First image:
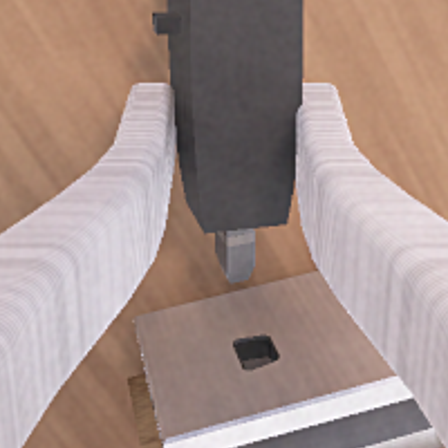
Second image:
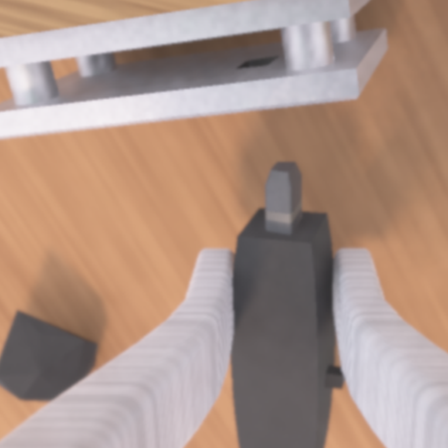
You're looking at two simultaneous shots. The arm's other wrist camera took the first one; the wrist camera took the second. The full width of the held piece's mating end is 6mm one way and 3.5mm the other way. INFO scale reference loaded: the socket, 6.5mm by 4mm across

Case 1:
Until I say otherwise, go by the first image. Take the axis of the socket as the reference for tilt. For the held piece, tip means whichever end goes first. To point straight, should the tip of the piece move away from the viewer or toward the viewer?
away
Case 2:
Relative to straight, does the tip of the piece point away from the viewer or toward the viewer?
toward
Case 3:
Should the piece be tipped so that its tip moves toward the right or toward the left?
Its tip should move toward the right.
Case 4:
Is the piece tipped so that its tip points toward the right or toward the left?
Its tip points toward the left.
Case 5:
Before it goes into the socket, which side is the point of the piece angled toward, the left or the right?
It's angled toward the left.
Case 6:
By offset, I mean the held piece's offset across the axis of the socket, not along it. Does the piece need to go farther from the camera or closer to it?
Closer to the camera, by 1 mm.
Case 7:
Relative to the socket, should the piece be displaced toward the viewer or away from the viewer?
Toward the viewer
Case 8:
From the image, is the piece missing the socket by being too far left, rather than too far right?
Yes
